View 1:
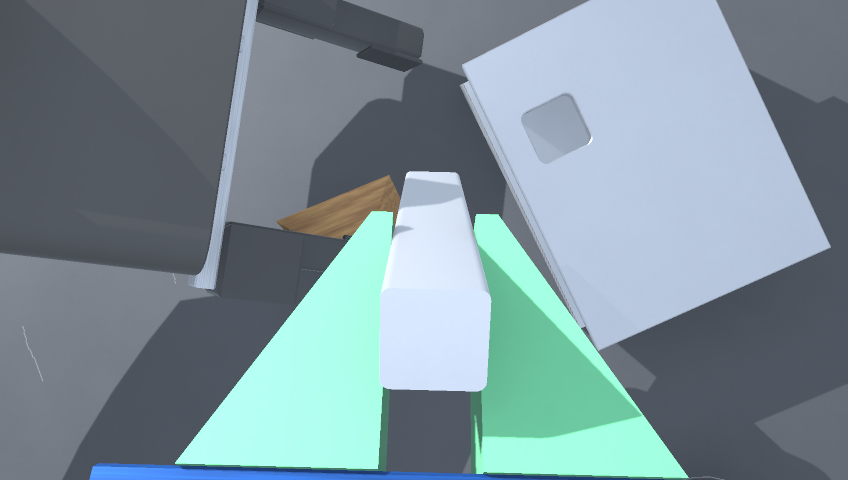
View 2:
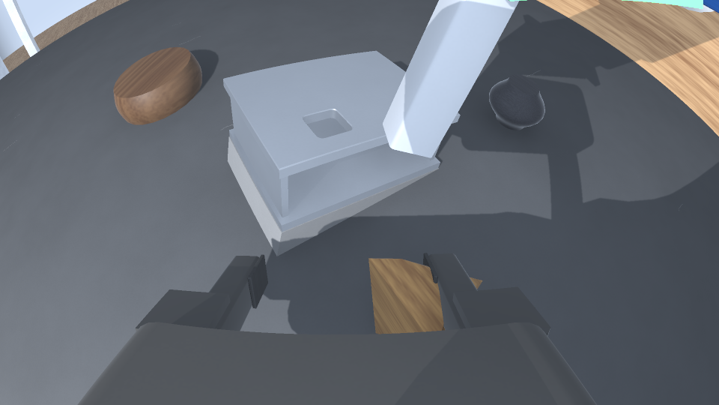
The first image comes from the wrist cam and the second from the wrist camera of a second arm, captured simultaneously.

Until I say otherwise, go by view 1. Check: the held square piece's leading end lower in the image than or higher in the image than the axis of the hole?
lower
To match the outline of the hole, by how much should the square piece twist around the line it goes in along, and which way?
Anticlockwise, 28°.
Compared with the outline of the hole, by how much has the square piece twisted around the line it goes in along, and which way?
Clockwise, 28°.
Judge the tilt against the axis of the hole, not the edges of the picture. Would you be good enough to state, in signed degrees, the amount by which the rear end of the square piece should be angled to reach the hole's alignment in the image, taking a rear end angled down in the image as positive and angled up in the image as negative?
-11°
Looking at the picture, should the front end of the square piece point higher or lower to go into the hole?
lower
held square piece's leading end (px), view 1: [431, 198]
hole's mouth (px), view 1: [556, 128]
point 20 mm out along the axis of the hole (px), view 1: [566, 120]
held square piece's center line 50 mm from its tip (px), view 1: [432, 251]
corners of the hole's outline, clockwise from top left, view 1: [519, 115], [570, 90], [594, 140], [543, 165]
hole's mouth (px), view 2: [327, 122]
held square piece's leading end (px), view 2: [406, 139]
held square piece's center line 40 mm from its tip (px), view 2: [467, 20]
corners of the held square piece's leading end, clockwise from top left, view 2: [381, 121], [421, 131], [433, 158], [390, 148]
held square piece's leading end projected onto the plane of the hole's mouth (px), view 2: [392, 185]
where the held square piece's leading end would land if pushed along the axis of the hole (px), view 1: [436, 197]
